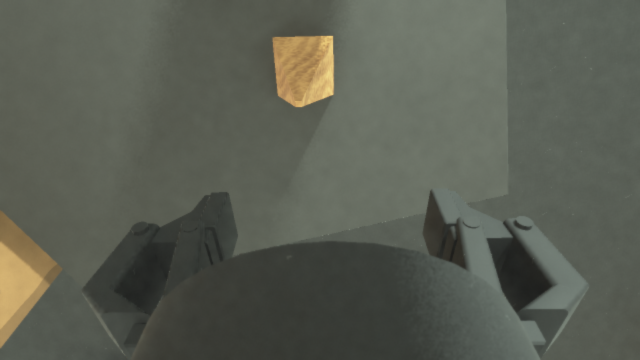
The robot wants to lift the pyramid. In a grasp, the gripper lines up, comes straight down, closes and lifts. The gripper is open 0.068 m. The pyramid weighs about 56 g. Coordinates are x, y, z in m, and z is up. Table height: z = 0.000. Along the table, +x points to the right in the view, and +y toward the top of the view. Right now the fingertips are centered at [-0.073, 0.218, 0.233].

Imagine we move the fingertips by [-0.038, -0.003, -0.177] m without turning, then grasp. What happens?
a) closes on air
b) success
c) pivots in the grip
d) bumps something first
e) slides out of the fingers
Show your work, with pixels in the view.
Open fingertips: [233, 69] and [321, 67]
Their height above the table: 0.056 m
Way in: clear.
The fingers overlap it by 0.012 m from their tips.
Width at the pads: 0.021 m
Once gripped, the pads press on it about 20° from head-on.
Weight: about 56 g
Center of mass: [302, 75], 0.009 m horizontally from the middle of where it's gripped
The pads can hold that.
Answer: b

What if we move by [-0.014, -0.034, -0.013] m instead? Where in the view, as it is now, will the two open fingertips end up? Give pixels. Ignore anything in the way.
[218, 253] and [372, 251]

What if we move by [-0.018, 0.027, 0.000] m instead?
[164, 148] and [382, 143]
